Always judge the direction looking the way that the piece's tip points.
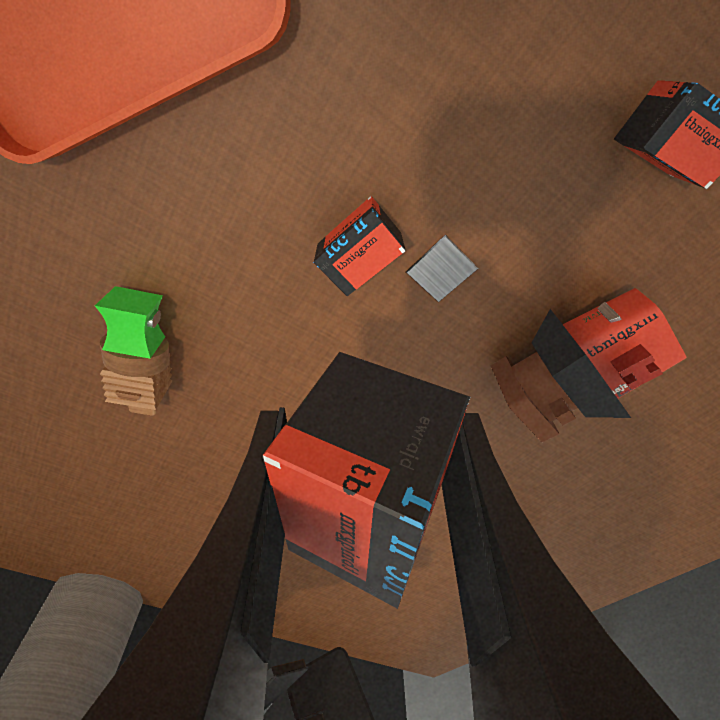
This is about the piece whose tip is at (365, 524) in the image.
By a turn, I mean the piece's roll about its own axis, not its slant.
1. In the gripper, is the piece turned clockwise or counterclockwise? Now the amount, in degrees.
clockwise, 25°
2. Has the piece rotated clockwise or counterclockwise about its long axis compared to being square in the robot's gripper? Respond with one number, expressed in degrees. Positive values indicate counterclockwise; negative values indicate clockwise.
-25
